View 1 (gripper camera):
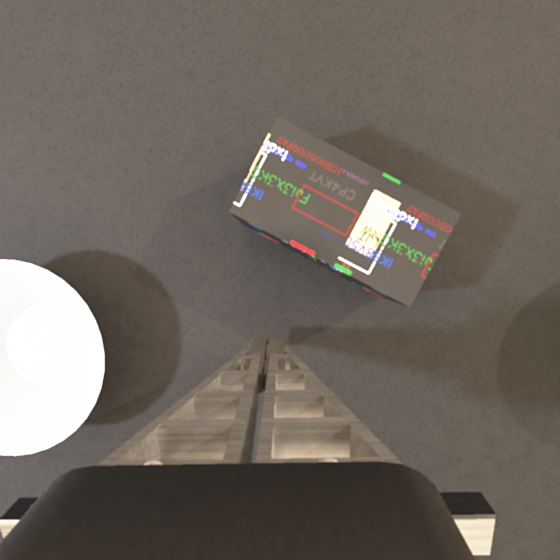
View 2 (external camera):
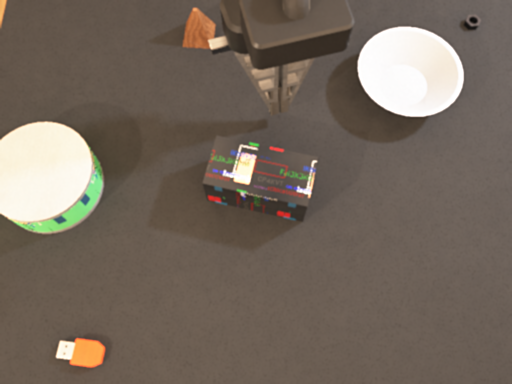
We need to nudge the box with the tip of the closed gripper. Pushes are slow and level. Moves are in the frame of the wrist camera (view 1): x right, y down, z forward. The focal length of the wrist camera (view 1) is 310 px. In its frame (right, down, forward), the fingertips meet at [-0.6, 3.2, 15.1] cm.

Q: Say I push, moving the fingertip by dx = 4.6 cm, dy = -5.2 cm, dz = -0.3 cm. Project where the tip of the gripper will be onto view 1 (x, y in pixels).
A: [364, 238]

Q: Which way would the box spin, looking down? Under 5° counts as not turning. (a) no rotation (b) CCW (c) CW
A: b
